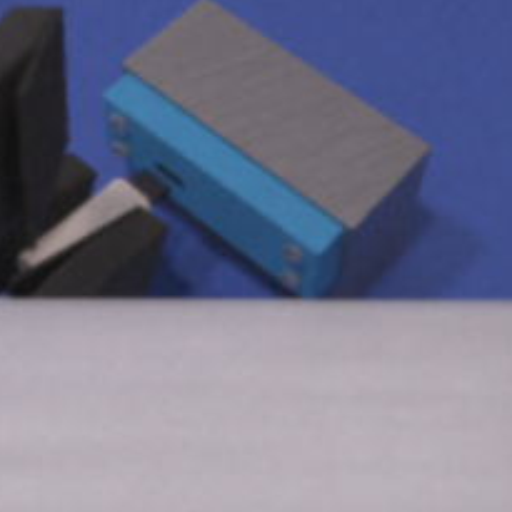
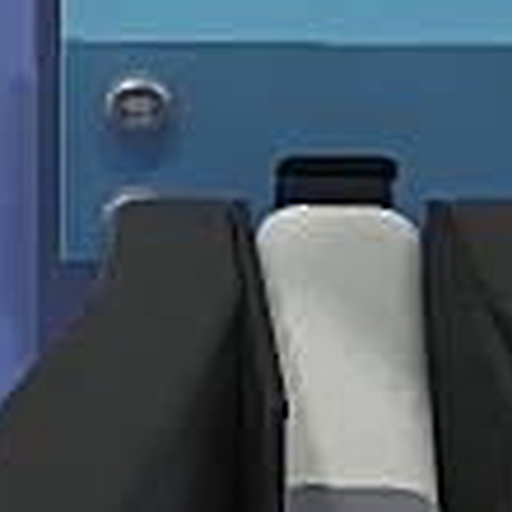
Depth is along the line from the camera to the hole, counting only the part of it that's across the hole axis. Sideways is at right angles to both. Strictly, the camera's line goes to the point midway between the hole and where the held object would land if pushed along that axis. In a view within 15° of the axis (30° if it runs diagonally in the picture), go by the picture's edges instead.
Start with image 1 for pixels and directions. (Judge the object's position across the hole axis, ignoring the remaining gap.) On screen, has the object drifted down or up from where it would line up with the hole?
Up
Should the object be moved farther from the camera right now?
Yes
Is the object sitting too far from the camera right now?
No
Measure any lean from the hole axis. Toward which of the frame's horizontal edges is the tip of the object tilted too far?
Toward the bottom edge
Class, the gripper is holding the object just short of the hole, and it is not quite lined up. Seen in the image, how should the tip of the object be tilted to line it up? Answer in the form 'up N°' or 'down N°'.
up 3°
